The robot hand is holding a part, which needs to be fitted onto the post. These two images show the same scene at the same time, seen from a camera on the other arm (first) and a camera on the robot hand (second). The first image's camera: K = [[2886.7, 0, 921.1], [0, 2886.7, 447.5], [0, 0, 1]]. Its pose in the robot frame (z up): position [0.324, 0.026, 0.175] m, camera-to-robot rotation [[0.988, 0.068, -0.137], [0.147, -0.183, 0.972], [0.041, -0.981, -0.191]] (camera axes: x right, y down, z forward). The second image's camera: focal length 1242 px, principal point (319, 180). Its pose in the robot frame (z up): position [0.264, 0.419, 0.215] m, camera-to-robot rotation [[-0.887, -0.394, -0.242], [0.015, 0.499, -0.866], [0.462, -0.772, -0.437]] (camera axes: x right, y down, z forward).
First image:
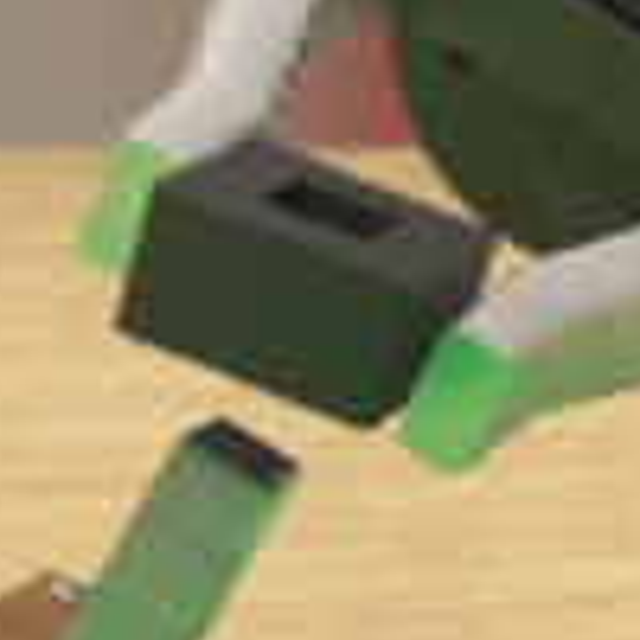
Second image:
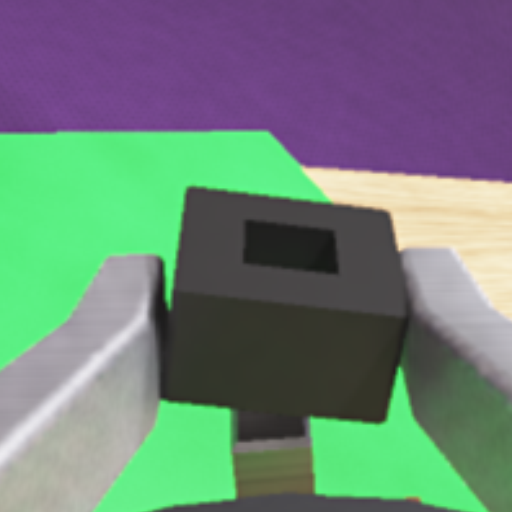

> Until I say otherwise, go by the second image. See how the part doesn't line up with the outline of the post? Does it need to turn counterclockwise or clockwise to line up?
counterclockwise
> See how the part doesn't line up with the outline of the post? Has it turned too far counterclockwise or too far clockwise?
clockwise
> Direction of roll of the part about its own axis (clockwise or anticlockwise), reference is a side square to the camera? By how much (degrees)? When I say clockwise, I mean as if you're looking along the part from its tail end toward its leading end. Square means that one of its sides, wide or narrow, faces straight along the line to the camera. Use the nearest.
Anticlockwise, 5 deg
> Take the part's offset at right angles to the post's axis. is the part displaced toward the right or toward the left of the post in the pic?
toward the right
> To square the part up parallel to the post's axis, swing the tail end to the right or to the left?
Left
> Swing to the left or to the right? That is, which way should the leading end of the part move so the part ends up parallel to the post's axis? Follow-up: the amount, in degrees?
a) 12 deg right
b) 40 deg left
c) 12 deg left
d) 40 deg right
a
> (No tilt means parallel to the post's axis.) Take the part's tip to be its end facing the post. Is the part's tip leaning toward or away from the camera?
It's leaning toward the camera.
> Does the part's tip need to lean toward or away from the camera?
It needs to lean away from the camera.
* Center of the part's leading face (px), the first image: (291, 350)
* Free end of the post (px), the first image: (247, 446)
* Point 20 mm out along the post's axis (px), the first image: (347, 278)
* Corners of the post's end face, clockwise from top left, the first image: (195, 430), (224, 415), (297, 462), (270, 479)
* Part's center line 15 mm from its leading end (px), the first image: (333, 210)
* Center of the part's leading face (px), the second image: (273, 351)
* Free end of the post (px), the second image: (270, 416)
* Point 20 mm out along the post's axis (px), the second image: (259, 293)
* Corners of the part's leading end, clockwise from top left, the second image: (173, 284), (370, 307), (388, 427), (157, 403)
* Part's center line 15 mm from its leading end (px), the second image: (290, 246)
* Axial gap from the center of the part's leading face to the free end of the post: 10.8 mm
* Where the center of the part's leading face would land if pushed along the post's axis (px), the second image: (278, 415)
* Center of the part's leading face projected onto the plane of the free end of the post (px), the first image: (237, 440)
